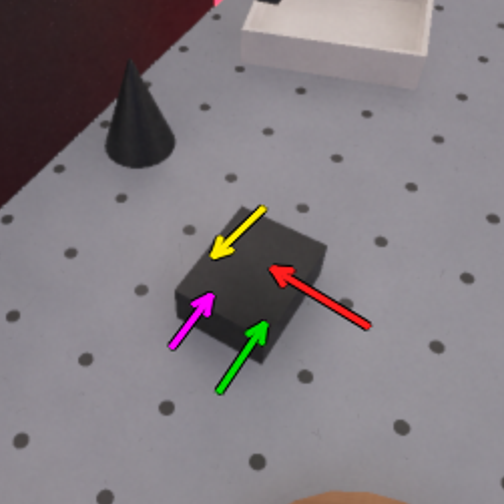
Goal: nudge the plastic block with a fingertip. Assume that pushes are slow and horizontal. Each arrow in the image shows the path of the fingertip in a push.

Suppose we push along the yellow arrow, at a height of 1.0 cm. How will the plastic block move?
It slides, and turns counterclockwise by about 30° (seen from above).
